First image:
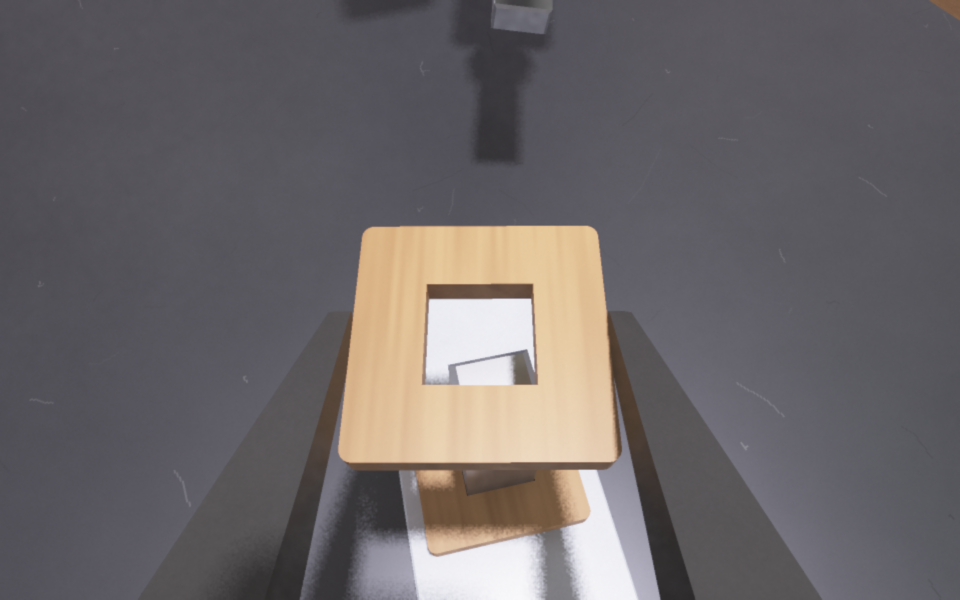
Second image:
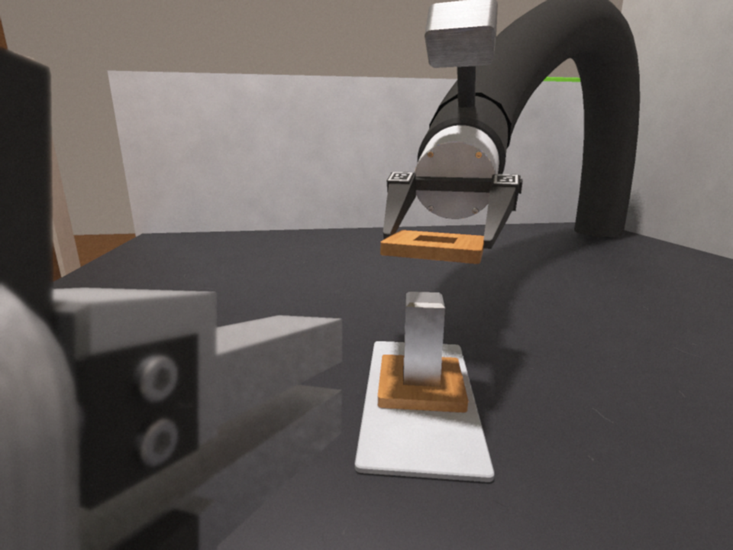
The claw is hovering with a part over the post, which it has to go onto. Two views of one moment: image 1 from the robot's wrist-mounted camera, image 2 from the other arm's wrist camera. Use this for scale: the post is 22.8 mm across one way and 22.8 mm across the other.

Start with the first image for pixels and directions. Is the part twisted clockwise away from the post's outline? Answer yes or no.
Yes
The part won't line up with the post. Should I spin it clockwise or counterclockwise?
Spin it 12.4° counterclockwise.
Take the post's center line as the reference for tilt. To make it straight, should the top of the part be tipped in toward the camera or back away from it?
It should be tipped 3.7 degrees back away from the camera.
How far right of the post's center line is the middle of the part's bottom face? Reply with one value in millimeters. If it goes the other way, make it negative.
-5
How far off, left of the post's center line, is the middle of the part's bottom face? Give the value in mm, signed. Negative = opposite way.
5
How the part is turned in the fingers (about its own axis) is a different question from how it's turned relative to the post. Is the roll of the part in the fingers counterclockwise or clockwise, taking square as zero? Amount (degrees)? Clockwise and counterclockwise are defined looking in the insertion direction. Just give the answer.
0.0 deg
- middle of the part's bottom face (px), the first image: x=480, y=345
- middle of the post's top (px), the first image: x=497, y=391
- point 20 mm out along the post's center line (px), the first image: x=499, y=357
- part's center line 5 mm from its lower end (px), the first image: x=480, y=336
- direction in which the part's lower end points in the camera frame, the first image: [0.01, 0.47, 0.88]
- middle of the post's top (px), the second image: x=424, y=297
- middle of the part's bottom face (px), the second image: x=435, y=251
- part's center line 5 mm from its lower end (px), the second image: x=435, y=242
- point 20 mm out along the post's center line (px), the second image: x=426, y=266
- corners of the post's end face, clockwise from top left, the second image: x=409, y=291, x=439, y=292, x=441, y=303, x=409, y=302
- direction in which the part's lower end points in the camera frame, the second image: [-0.03, 0.97, 0.25]
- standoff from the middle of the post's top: 29 mm
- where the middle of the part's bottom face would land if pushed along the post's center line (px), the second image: x=432, y=297
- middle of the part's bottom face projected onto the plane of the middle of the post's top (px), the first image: x=480, y=397
